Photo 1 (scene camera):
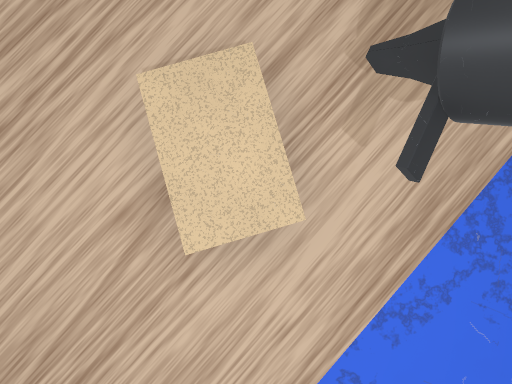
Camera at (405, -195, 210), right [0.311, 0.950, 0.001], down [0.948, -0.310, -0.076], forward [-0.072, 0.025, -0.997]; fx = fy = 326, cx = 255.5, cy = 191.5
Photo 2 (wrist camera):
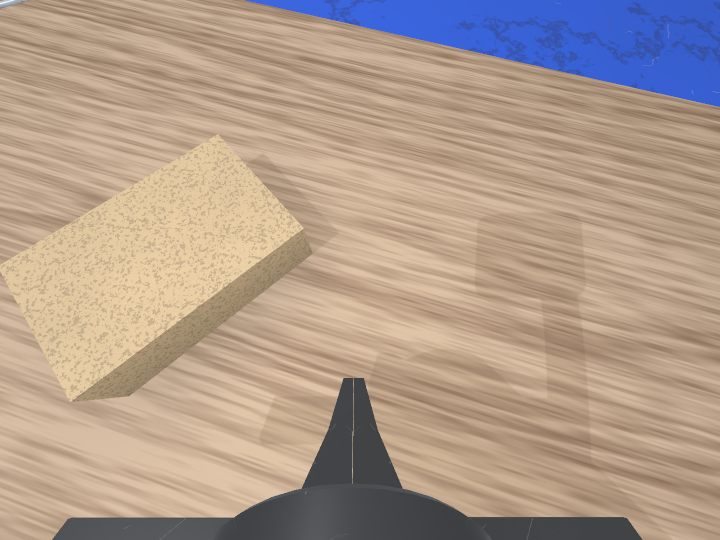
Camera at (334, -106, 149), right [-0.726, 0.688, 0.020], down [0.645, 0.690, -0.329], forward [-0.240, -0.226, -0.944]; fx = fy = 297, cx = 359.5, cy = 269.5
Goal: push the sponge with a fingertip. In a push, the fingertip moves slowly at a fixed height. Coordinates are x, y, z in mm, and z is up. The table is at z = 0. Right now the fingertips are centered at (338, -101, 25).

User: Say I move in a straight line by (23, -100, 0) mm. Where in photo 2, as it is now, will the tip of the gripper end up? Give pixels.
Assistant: (160, 254)

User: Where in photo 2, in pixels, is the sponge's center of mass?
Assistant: (175, 259)

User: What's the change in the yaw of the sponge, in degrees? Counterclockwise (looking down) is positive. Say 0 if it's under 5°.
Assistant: 0

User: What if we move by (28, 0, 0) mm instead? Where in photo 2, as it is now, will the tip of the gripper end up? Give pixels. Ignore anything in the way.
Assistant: (296, 448)
